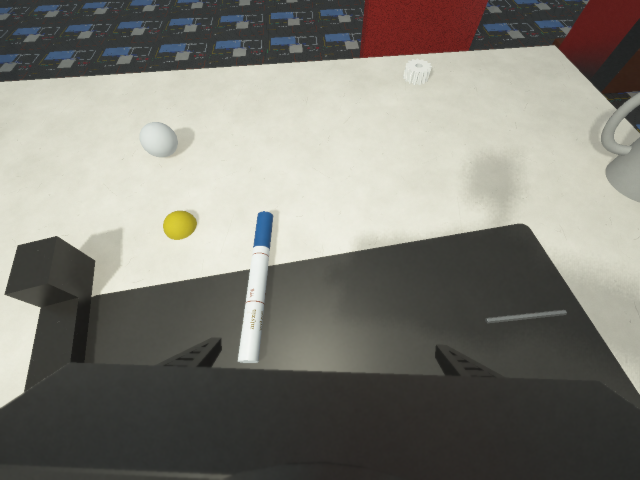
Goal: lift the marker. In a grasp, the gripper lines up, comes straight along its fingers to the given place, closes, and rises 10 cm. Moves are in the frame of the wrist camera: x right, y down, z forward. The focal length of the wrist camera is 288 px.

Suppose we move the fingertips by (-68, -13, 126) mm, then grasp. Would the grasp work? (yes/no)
yes

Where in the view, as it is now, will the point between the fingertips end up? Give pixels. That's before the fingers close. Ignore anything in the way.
(247, 280)

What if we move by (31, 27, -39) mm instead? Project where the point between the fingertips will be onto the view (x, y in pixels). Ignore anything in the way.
(425, 475)

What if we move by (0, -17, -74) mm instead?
(336, 398)
